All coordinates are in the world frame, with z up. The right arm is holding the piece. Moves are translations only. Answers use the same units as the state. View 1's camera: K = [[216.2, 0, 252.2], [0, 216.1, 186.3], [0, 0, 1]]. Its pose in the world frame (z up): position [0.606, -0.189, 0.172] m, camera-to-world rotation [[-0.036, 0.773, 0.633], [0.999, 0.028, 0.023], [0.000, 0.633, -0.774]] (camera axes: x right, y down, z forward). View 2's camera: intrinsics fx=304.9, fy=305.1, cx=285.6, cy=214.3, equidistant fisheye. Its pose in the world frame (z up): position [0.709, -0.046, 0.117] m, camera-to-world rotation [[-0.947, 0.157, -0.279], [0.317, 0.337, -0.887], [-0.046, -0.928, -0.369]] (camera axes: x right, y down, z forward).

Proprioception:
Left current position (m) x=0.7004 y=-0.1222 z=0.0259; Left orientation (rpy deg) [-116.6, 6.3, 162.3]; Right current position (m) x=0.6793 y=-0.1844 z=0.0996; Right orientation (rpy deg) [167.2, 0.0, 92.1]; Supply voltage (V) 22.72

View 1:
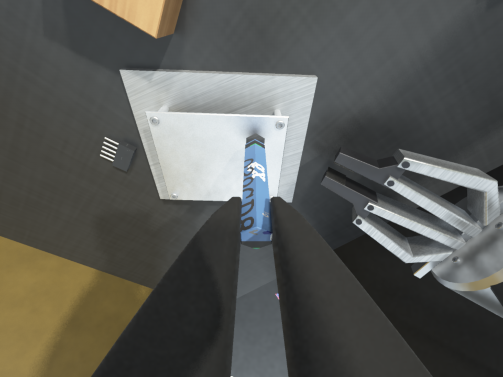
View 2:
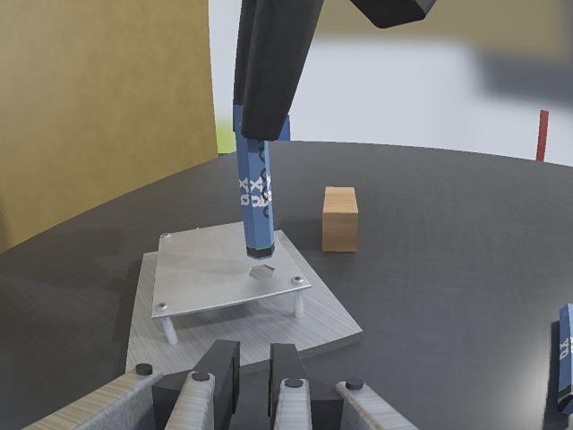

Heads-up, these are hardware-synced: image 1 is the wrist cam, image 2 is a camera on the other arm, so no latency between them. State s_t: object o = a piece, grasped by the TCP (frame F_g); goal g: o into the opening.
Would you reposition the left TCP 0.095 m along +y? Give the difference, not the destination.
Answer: x=0.0000 y=0.0950 z=0.0000
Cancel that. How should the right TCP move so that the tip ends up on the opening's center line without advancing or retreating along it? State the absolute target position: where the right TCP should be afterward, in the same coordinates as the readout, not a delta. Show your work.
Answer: Now at x=0.6793 y=-0.1844 z=0.0996
Move by x=0.0012 y=0.0004 z=0.0000
x: 0.6793 + 0.0012 = 0.6805
y: -0.1844 + 0.0004 = -0.1840
z: 0.0996 + 0.0000 = 0.0996
=> x=0.6805 y=-0.1840 z=0.0996
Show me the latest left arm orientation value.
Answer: [-116.6, 6.3, 162.3]
